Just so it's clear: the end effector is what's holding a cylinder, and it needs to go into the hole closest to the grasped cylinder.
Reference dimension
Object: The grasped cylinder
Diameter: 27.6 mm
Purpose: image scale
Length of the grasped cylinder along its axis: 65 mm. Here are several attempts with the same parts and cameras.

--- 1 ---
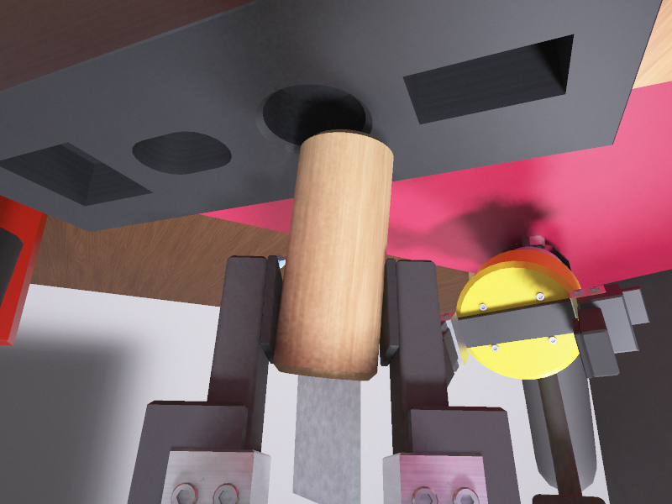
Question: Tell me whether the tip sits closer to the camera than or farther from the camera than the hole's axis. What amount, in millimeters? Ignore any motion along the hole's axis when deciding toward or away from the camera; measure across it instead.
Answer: 3.2 mm farther

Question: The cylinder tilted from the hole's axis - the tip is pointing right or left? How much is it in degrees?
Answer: 4° right
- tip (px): [347, 149]

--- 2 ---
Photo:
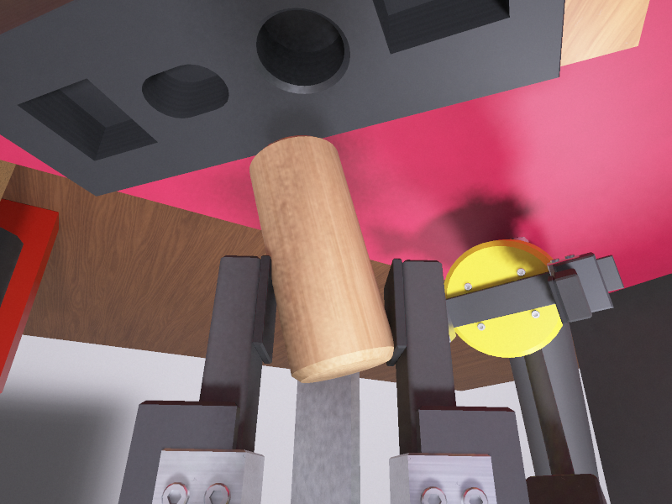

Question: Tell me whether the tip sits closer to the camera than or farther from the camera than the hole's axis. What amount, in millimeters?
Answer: 4.0 mm farther

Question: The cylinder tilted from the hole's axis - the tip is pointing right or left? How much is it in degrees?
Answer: 16° left
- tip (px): [293, 160]
